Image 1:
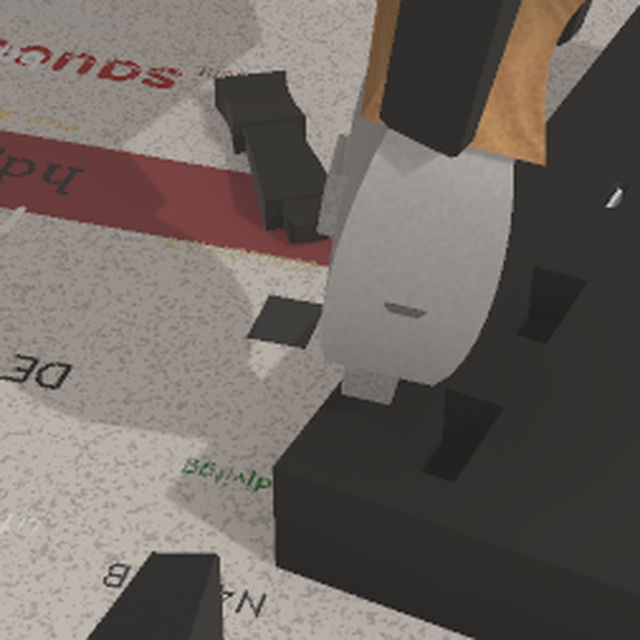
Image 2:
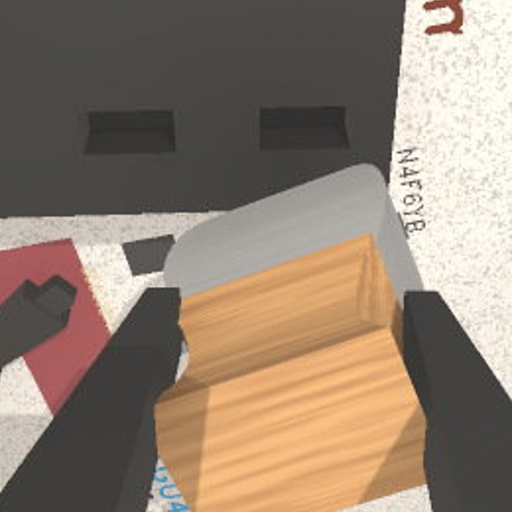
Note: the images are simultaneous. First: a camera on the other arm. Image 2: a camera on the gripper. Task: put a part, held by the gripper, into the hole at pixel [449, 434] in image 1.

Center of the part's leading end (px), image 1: (368, 365)
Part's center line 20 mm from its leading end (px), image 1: (400, 261)
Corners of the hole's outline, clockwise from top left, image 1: (445, 388), (504, 407), (454, 482), (392, 462)
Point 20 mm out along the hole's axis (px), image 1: (456, 328)
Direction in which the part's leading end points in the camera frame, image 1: [-0.27, 0.71, 0.65]
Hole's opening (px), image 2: (306, 128)
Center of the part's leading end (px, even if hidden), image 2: (295, 204)
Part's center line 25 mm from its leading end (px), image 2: (295, 257)
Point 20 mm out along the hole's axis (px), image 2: (314, 181)
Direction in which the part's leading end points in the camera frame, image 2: [0.00, -0.41, 0.91]
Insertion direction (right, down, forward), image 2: [-0.07, -0.58, 0.81]
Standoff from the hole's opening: 6 mm
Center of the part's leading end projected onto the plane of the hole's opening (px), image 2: (293, 189)
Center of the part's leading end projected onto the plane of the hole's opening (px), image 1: (368, 396)
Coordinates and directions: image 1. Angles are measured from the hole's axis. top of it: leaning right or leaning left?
right
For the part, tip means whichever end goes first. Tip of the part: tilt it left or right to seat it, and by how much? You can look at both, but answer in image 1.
Right by 12.3°
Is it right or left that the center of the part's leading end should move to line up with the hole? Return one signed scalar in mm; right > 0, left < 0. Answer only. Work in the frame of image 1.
12
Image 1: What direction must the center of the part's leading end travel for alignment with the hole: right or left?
Right
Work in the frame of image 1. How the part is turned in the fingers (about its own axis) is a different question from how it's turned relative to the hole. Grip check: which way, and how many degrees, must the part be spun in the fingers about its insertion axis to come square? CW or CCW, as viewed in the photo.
CW 22.2°
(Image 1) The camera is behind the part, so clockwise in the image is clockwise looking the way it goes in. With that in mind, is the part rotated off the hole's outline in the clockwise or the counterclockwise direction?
It's rotated off in the counterclockwise direction.
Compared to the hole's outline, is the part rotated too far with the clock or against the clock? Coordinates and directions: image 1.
against
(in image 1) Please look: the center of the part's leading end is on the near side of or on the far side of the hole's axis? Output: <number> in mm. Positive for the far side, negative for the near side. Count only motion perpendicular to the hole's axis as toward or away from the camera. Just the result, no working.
8
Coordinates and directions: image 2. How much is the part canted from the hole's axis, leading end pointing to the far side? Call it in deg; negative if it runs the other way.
12.0
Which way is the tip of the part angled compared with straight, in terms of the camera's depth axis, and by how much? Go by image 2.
Away from the camera, 12.0°
